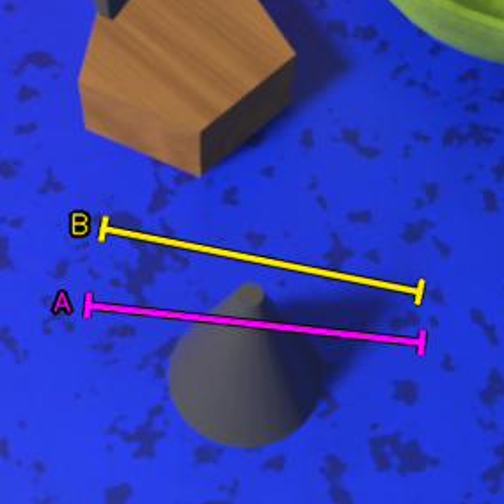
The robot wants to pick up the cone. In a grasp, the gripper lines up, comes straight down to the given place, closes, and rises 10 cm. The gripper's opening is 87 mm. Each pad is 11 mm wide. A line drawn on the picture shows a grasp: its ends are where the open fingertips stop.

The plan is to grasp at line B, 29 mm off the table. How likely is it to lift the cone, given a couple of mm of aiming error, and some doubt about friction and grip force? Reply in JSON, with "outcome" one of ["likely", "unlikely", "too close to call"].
{"outcome": "unlikely"}
